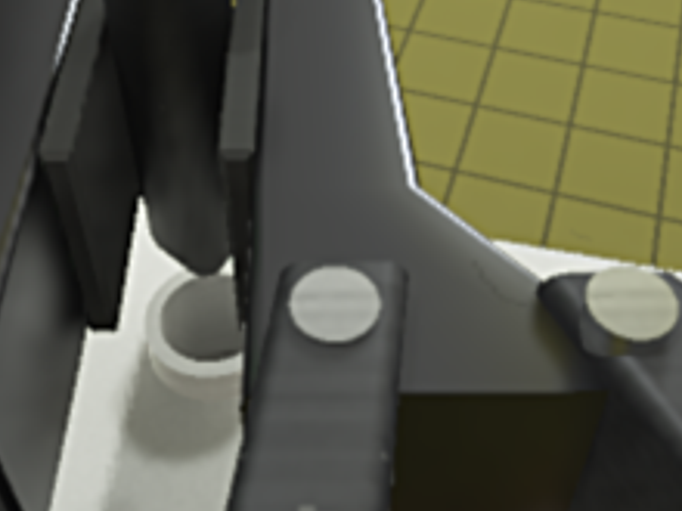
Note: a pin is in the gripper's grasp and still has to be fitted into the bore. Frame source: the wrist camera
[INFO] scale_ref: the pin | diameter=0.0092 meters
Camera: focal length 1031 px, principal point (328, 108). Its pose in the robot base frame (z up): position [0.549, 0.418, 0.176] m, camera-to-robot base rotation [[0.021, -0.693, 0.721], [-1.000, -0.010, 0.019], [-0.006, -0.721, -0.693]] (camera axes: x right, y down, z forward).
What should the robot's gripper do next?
It's lined up and straight, so push it straight in.

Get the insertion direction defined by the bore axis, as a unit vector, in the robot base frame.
[0.00, 0.00, -1.00]

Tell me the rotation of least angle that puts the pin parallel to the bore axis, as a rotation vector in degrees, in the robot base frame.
[0, 0, 0]

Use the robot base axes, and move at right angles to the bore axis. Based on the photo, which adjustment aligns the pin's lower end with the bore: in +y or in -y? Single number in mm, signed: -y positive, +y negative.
0.0

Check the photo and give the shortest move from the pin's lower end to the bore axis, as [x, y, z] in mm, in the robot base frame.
[-0.2, 0.0, 0.0]
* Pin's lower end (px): (205, 258)
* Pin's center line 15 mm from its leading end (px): (189, 145)
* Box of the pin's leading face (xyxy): [182, 240, 228, 276]
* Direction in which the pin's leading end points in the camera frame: [0.01, 0.72, 0.69]
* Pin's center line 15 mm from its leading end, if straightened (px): (189, 145)
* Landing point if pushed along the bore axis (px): (213, 314)
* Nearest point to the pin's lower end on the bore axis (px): (204, 259)
